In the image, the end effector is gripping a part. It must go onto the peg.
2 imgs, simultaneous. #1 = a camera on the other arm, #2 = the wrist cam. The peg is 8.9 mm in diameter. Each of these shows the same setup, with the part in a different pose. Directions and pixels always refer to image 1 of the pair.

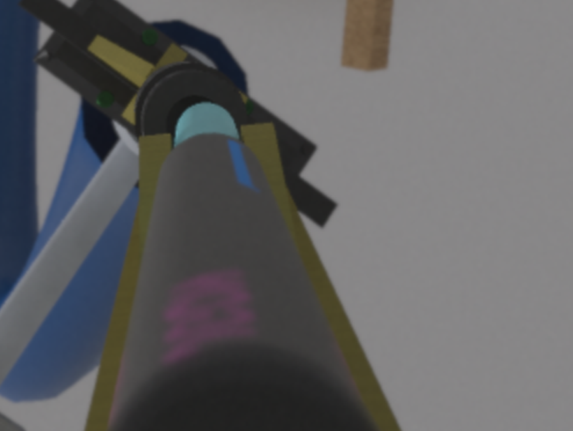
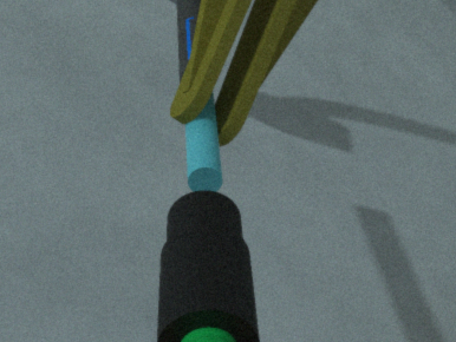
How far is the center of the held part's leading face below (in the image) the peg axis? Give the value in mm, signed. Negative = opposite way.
1
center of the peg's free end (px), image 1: [206, 133]
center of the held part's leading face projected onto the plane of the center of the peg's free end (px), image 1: [195, 137]

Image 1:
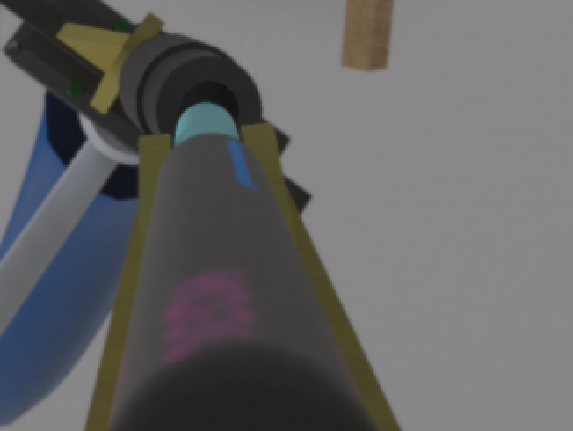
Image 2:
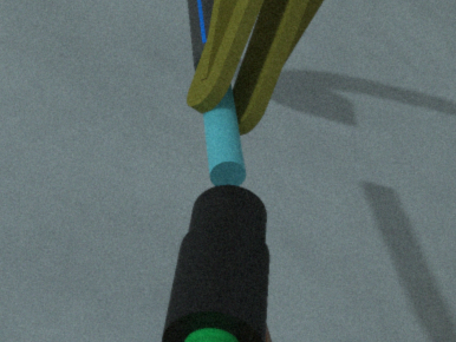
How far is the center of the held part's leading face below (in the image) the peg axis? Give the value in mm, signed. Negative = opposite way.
-2
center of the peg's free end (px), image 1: [206, 133]
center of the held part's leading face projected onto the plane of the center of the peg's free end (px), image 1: [210, 118]

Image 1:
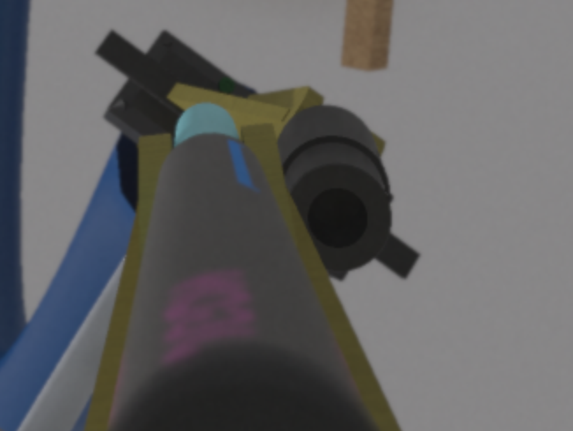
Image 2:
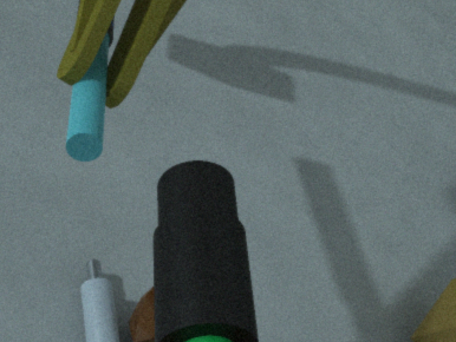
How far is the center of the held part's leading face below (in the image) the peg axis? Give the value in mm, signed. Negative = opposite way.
15
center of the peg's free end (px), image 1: [206, 133]
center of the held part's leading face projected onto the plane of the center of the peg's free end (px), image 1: [352, 239]

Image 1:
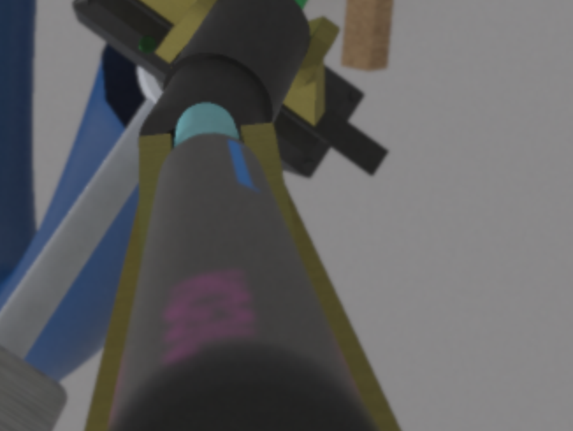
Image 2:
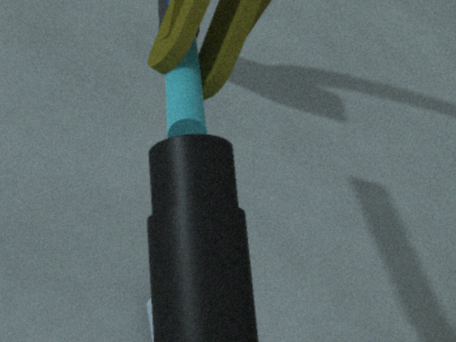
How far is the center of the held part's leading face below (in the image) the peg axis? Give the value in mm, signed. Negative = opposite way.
4
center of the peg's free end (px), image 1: [206, 133]
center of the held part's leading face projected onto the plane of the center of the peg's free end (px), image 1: [188, 164]

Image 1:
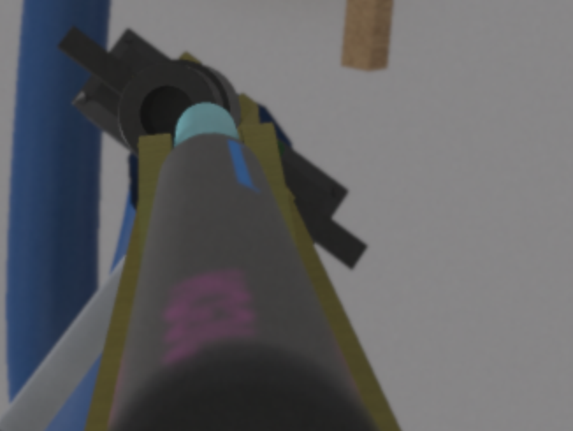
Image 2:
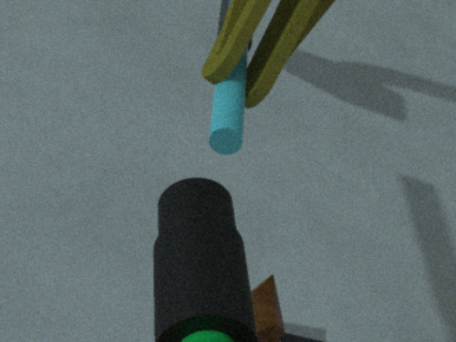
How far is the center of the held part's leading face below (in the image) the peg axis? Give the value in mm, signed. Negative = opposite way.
0
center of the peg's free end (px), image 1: [206, 133]
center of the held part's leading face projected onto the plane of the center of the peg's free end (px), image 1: [162, 132]

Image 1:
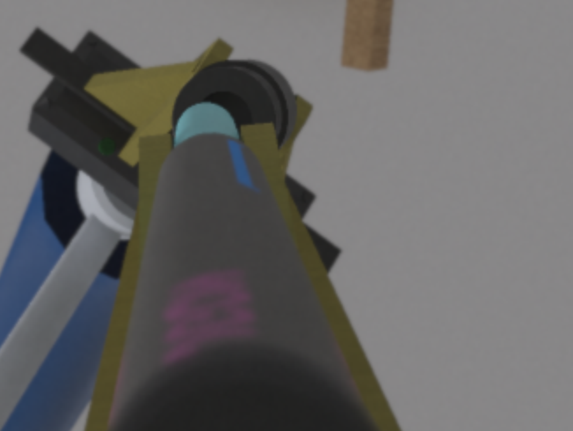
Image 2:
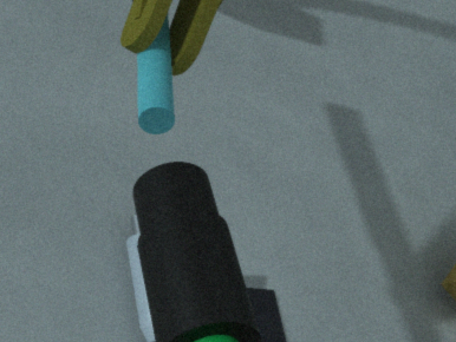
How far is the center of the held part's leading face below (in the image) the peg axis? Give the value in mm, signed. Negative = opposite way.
0
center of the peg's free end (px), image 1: [206, 133]
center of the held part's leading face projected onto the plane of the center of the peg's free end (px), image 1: [226, 134]
